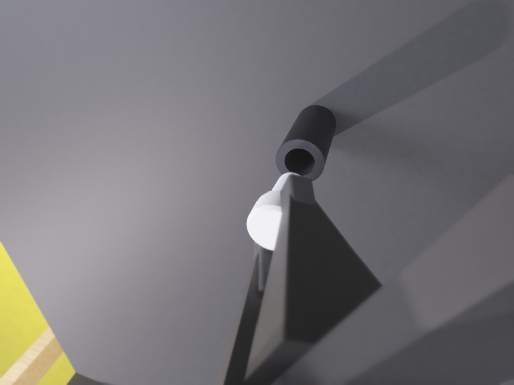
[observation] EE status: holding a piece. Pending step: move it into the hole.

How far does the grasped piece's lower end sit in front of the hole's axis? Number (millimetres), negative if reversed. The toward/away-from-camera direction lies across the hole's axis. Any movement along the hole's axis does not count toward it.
-2
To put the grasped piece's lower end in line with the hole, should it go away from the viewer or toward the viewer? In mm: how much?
toward, 2 mm
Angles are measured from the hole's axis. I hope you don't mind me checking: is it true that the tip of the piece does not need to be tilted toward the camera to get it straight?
No
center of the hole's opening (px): (299, 162)
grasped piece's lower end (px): (291, 185)
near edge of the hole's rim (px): (304, 149)
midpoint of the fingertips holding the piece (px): (280, 214)
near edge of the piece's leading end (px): (296, 174)
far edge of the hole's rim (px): (294, 174)
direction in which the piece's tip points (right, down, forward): [0.28, -0.49, 0.82]
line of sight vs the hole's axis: 30°
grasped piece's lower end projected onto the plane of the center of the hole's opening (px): (299, 167)
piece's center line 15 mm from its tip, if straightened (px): (281, 209)
